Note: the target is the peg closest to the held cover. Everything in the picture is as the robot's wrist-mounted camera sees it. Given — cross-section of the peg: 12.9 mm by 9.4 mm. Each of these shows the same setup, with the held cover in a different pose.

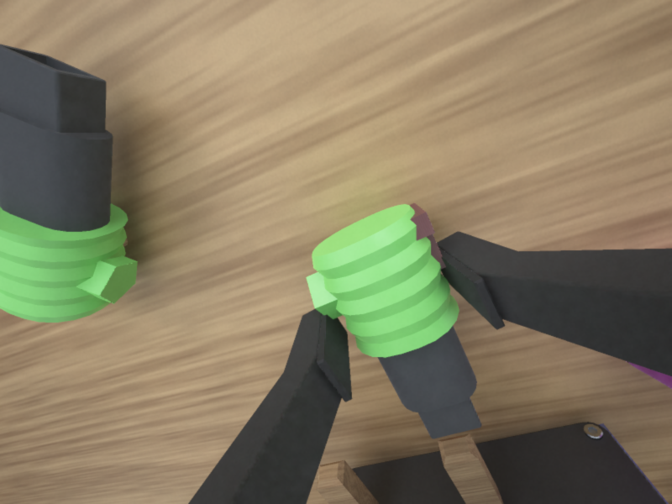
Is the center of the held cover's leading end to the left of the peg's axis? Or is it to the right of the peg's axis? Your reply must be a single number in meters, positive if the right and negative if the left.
0.0040
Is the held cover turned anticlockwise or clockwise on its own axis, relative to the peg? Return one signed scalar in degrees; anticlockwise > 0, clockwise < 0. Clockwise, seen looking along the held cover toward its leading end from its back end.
2.1
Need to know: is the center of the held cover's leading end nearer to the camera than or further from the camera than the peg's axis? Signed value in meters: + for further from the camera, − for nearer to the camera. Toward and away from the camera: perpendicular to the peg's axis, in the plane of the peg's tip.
0.0022
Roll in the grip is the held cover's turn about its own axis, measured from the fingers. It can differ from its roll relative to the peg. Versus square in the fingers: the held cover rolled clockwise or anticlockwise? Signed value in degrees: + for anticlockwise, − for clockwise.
-6.5
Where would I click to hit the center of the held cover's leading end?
(450, 415)
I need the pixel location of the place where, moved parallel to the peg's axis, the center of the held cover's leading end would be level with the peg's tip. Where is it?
(461, 436)

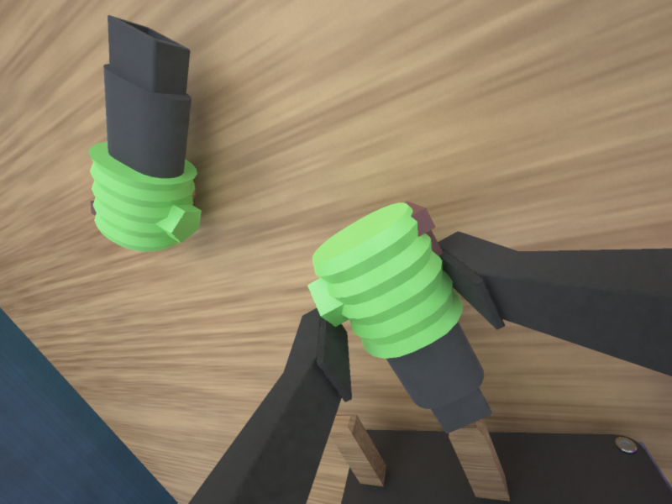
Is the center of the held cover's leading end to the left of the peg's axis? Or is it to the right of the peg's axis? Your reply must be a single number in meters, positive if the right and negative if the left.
0.0009
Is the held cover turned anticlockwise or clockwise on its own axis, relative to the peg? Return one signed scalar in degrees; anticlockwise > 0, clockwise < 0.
20.5
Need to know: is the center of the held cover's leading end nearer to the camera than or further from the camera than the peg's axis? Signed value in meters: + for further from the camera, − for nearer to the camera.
-0.0014
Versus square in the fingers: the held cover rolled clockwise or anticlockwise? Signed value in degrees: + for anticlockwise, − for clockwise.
0.0
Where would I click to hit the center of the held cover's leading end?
(460, 407)
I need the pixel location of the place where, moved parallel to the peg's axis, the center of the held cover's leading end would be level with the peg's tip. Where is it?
(467, 424)

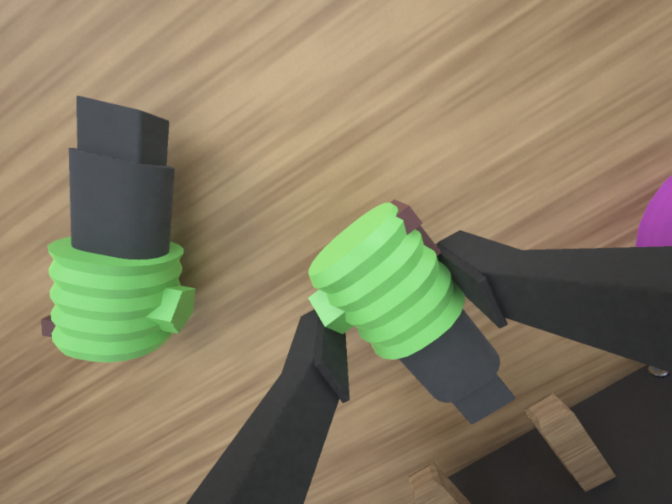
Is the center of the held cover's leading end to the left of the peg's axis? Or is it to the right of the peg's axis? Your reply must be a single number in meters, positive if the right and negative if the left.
-0.0156
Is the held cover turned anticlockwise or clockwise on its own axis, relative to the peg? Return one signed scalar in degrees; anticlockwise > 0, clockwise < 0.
-1.7
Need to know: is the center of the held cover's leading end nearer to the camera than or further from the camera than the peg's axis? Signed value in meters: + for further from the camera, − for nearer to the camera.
-0.0007
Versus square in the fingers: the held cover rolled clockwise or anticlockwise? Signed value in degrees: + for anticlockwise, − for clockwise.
0.0
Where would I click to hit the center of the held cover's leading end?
(483, 396)
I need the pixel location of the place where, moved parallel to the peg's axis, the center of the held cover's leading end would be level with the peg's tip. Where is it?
(507, 428)

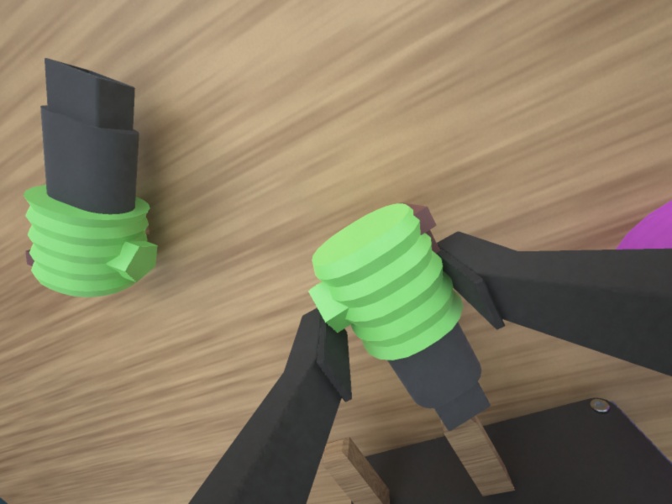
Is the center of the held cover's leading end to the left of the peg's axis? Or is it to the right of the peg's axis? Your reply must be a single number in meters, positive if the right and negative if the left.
0.0034
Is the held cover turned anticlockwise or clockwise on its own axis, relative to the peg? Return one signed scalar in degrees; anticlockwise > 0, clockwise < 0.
16.8
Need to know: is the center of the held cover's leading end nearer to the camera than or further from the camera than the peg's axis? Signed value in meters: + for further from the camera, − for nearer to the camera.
-0.0006
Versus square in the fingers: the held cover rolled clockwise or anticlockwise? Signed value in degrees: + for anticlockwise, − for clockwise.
8.1
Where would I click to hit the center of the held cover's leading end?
(458, 403)
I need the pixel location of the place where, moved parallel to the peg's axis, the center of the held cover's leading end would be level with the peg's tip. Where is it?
(463, 411)
